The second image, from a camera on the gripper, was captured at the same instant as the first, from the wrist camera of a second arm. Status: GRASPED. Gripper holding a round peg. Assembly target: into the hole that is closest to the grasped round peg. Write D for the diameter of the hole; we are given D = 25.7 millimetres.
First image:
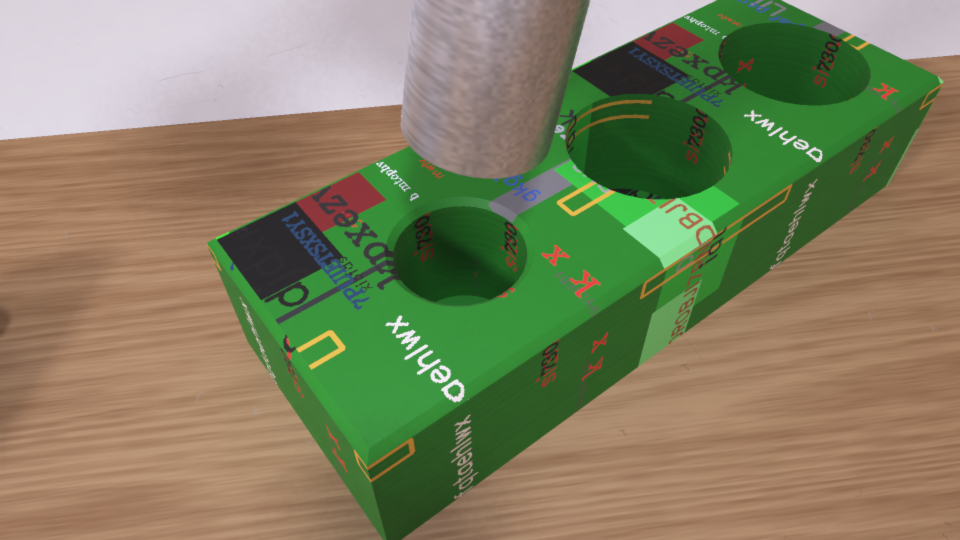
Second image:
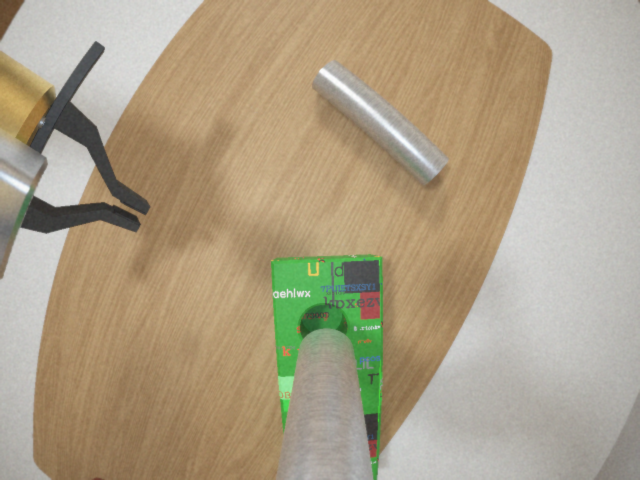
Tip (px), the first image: (476, 129)
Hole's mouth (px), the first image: (460, 248)
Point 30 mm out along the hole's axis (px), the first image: (454, 120)
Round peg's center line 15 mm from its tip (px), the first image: (491, 48)
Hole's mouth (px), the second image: (323, 328)
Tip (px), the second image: (326, 352)
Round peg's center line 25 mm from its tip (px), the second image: (325, 384)
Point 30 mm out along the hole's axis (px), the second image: (326, 347)
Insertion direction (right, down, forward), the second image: [-0.03, 0.01, 1.00]
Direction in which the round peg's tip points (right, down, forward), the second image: [0.02, -0.15, 0.99]
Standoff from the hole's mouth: 26 mm
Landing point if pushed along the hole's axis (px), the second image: (323, 336)
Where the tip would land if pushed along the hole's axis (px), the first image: (478, 238)
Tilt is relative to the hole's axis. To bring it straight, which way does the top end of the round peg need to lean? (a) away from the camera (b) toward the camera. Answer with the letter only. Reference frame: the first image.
b
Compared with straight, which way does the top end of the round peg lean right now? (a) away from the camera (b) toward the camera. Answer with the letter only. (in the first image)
a
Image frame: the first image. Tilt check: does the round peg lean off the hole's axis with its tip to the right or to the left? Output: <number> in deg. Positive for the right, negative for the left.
-9
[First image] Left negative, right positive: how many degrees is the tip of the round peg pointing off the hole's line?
-9°
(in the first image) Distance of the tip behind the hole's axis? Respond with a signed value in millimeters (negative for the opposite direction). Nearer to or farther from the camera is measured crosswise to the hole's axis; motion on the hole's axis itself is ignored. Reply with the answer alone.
+2
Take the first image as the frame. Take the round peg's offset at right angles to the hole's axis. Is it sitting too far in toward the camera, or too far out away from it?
Too far out away from it
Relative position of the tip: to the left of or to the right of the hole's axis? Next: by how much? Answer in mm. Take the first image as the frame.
4 mm right
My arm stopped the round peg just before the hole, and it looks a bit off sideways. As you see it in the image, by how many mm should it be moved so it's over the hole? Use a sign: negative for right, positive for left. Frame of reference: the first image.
+4 mm
